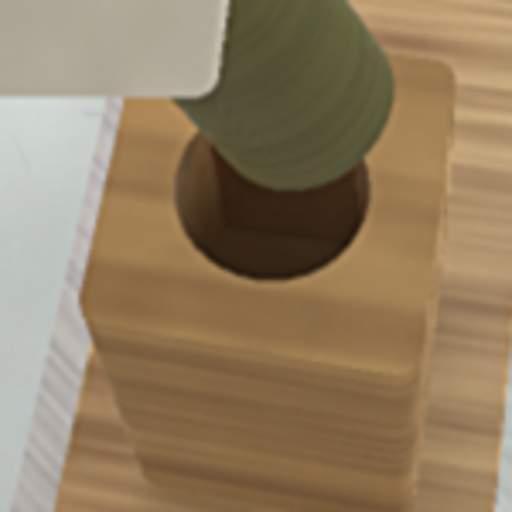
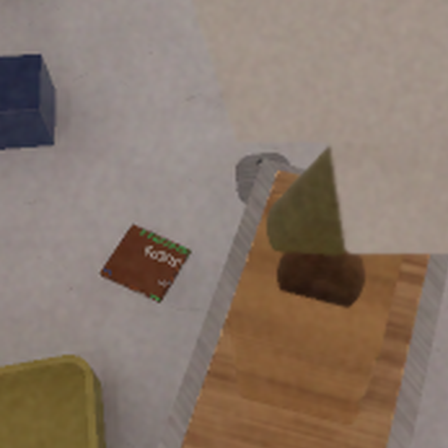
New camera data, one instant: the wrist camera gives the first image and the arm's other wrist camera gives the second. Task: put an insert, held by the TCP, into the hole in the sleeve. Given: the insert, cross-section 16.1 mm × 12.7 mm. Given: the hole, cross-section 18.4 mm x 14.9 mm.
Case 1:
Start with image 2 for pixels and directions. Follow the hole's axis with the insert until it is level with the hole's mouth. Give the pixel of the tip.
[304, 269]
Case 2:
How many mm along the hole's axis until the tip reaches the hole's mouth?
19.5 mm
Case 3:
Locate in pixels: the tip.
[307, 230]
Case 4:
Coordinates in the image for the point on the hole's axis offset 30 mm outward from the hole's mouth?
[329, 210]
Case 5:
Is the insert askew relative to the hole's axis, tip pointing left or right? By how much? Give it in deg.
left, 20 deg
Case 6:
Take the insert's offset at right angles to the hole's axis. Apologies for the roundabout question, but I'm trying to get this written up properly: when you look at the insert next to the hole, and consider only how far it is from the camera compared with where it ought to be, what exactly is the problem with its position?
It's too far from the camera
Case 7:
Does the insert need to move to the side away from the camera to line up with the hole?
No
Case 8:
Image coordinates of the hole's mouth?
[321, 274]
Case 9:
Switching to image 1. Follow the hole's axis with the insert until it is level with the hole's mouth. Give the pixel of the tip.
[310, 194]
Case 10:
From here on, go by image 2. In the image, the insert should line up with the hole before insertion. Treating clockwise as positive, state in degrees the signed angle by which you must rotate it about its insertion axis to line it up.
+20°
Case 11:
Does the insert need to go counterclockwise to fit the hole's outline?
No
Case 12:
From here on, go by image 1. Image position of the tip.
[303, 102]
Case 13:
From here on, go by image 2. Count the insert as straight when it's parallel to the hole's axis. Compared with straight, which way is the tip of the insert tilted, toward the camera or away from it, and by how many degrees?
Away from the camera, 3°
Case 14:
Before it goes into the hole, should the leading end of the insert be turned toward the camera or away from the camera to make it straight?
toward
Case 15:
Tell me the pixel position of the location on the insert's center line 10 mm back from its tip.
[327, 212]
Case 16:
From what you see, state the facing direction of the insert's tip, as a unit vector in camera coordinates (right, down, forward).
[-0.46, 0.40, 0.80]
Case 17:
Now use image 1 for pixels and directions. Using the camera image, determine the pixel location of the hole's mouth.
[271, 188]
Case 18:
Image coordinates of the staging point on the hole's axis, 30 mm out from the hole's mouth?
[253, 37]
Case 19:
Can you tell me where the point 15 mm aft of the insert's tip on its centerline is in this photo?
[232, 16]
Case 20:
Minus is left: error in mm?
3.6 mm
